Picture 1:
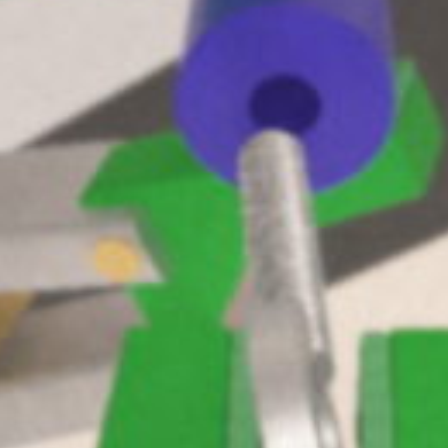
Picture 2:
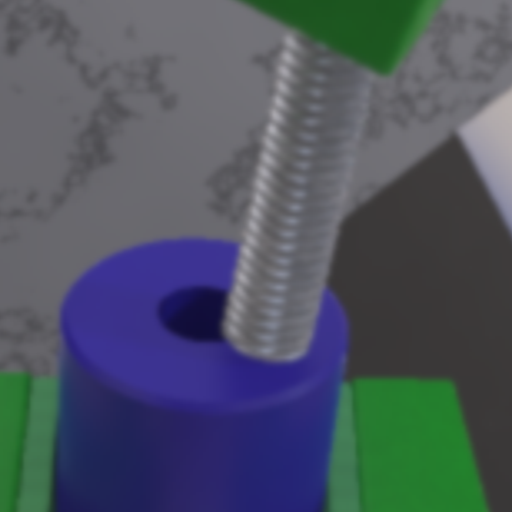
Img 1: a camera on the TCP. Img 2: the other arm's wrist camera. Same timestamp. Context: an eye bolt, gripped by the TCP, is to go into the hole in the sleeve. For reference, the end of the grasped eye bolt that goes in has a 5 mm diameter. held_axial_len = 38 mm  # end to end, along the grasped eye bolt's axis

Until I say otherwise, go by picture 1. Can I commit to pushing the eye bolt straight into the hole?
No. Tilt the eye bolt's back end 6° left and 4° to the near side, pivoting on its tip. Shift the eye bolt 0.8 mm right and 4.1 mm to the near side. Then push it straight in.
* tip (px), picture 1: (271, 156)
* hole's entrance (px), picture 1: (284, 106)
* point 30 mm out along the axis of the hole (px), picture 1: (272, 367)
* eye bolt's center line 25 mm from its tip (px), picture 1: (298, 391)
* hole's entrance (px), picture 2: (204, 313)
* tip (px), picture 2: (266, 338)
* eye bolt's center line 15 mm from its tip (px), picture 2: (321, 91)
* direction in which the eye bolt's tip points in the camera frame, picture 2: [-0.17, 0.87, 0.47]
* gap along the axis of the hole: 0.4 mm
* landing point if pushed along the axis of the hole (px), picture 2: (265, 344)
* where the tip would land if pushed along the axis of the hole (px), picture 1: (271, 154)
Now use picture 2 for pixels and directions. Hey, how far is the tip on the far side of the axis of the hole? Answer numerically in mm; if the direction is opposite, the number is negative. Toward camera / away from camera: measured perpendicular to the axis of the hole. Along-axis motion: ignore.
-2.3
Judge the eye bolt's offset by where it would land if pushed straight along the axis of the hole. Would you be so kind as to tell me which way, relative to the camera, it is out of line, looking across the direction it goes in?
Toward the camera
